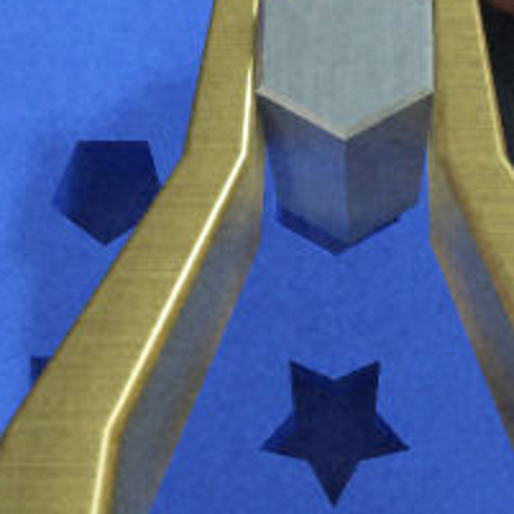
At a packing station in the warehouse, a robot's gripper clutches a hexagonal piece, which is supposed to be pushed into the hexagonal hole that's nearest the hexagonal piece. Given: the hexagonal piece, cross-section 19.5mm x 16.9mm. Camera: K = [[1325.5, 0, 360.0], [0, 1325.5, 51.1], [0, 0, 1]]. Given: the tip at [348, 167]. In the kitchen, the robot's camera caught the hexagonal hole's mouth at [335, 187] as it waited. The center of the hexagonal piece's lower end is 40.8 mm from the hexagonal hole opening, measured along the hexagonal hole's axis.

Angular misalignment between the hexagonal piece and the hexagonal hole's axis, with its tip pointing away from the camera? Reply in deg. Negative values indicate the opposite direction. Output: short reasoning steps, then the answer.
Tip at [348, 167]
30 mm back along its center line: [345, 75]
If it were straight, that would be at [345, 75]
The difference has a component of 0.0 px further from the camera
At about 9.15 px/mm, that's 0.0 / 9.15 = 0.0 mm
Its top leans asin(0.0 / 30) = 0° that way
Final answer: 0
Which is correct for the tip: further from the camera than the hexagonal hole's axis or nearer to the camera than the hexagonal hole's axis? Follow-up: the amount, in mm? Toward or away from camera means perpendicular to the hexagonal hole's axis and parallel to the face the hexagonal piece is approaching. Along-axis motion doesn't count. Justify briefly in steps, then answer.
Tip at [348, 167], hexagonal hole at [335, 187]
Gap along the axis ≈ 40.8 mm
Pushed straight in, it lands at [350, 251]
Its miss has a component of 65.2 px nearer to the camera
Scale that way ≈ 6.38 px/mm
Offset = 65.2 / 6.38 = 10.2 mm
Final answer: nearer, 10.2 mm
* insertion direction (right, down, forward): [0.00, 0.39, 0.92]
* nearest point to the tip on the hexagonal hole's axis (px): [330, 90]
